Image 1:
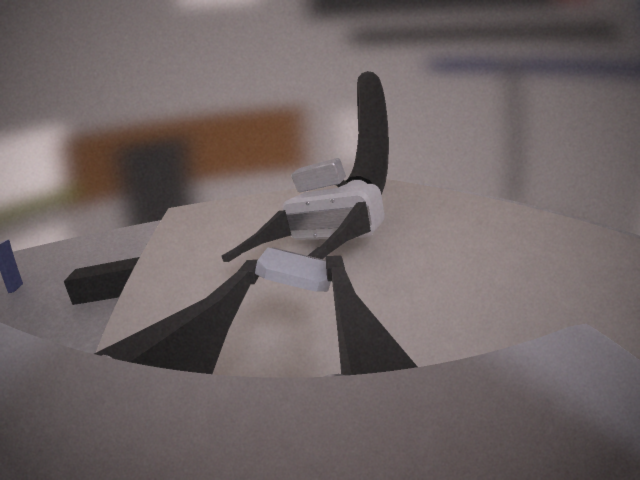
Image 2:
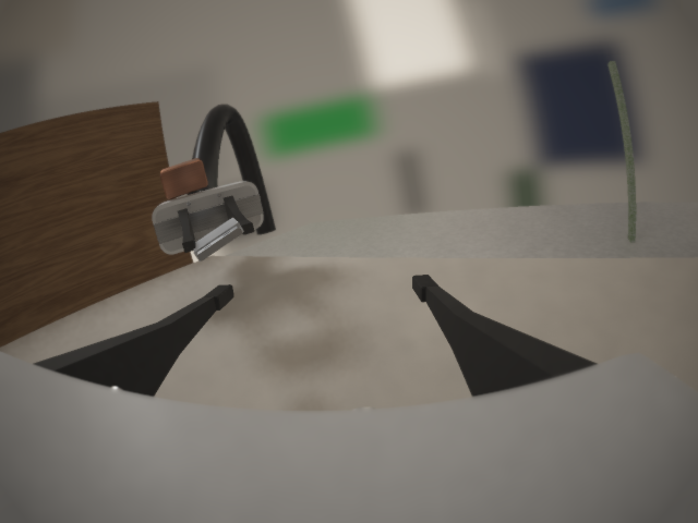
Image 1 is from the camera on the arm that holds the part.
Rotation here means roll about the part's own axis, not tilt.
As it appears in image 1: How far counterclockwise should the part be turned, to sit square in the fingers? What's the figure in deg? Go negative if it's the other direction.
17.3
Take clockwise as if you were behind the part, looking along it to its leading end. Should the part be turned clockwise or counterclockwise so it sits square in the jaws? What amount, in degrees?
Counterclockwise, 17.3°
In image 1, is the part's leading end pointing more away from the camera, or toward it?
Away
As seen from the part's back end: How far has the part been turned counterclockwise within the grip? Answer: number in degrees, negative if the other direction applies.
-17.3
